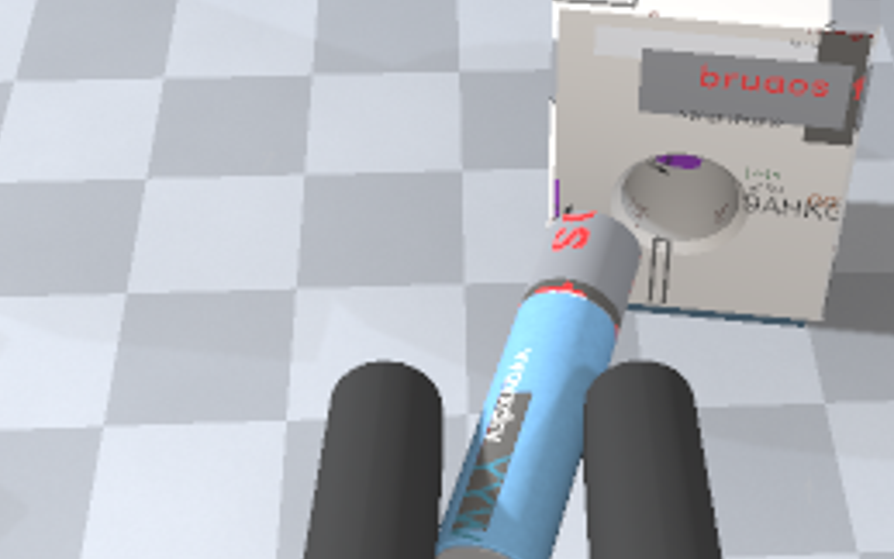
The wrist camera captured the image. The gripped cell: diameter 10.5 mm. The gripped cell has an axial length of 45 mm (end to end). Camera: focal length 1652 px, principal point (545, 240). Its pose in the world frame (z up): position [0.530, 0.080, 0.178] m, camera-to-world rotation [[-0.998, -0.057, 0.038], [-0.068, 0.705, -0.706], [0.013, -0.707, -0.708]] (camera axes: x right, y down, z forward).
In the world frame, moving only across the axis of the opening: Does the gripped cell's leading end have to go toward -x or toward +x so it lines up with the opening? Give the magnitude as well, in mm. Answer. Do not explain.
-x, 8.7 mm
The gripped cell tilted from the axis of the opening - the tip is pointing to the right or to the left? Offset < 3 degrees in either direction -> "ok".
Right
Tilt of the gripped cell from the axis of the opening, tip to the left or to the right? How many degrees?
Right, 8 degrees
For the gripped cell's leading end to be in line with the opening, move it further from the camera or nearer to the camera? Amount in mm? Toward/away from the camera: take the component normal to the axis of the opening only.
Nearer, 3.2 mm
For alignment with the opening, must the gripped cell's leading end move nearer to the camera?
Yes
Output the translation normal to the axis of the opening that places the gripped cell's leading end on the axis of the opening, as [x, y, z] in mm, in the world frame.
[-8.7, 0.4, 3.0]
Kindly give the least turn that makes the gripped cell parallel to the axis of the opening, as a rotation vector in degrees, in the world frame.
[0, 0, 8]
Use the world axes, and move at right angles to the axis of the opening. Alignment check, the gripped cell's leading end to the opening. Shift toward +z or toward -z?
+z
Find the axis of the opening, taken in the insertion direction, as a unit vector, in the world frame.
[-0.05, -1.00, 0.00]
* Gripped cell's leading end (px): (594, 244)
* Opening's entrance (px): (679, 205)
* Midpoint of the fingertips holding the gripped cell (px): (512, 426)
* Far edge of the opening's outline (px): (673, 247)
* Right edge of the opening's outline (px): (738, 212)
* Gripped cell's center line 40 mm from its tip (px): (494, 544)
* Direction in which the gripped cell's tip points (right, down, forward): [0.25, -0.68, 0.69]
